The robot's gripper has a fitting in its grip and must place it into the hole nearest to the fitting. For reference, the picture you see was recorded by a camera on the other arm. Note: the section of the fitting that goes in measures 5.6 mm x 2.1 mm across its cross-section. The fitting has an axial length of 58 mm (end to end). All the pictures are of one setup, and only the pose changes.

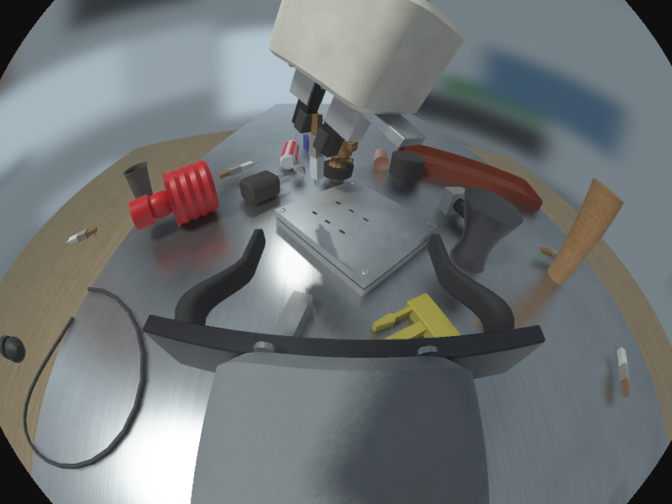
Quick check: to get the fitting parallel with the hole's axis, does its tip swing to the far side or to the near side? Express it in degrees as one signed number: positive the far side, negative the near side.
-1

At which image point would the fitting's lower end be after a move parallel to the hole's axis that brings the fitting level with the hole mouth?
(316, 209)

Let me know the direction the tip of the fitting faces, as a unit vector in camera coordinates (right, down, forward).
[-0.05, 0.73, 0.69]

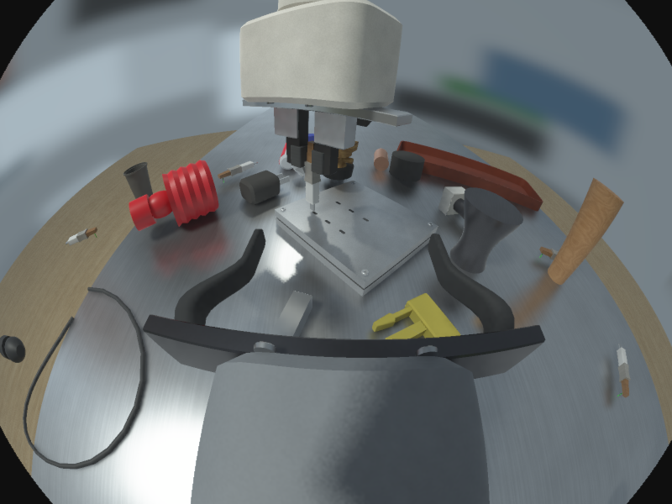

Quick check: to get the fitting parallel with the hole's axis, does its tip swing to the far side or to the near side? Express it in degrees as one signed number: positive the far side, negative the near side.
0

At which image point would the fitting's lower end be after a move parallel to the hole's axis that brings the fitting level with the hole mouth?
(312, 211)

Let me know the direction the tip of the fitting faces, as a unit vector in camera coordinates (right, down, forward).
[-0.06, 0.74, 0.67]
